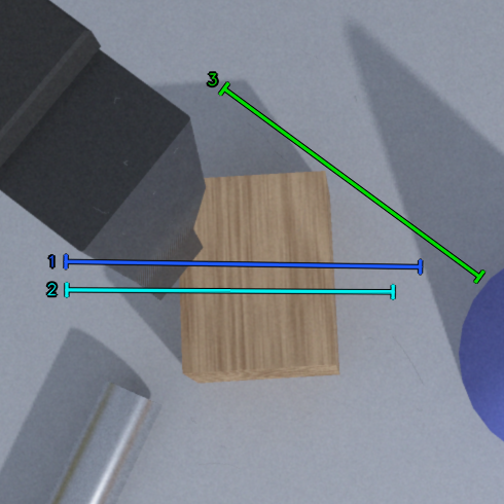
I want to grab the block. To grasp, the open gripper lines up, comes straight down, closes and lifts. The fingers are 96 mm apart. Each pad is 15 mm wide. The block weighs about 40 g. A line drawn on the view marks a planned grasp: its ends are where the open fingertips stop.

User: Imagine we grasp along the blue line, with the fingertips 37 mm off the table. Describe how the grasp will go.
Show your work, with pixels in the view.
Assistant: Open fingertips: [65, 261] and [420, 266]
Way in: clear.
Between the pads: nothing. They close 8 mm short of it.
Answer: The fingers miss it, and close on air.
